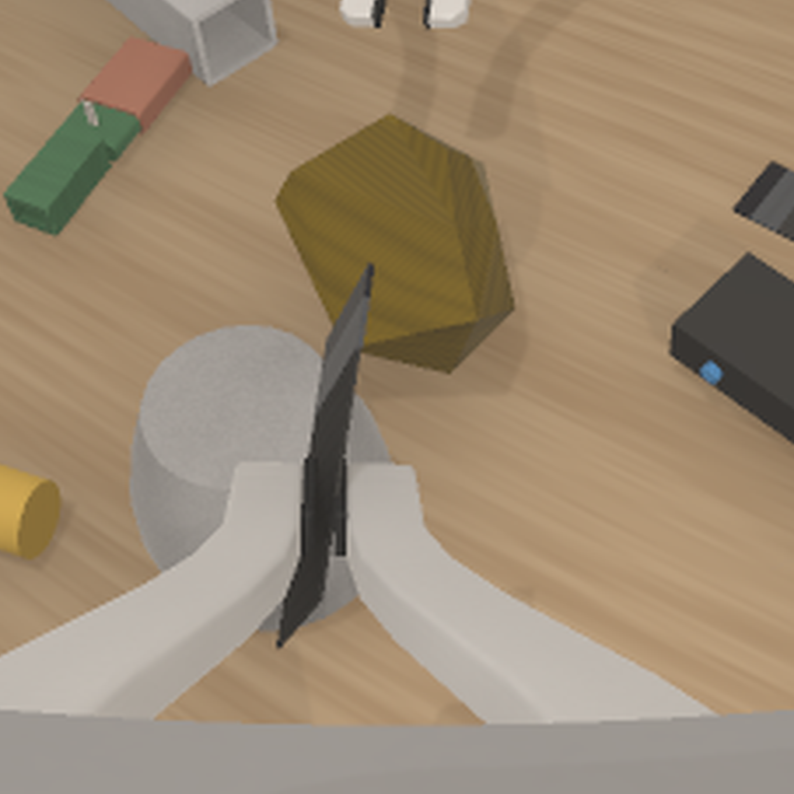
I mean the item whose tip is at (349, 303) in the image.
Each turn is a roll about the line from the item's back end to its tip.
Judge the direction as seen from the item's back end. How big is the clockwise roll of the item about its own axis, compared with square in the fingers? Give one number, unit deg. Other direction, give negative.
15
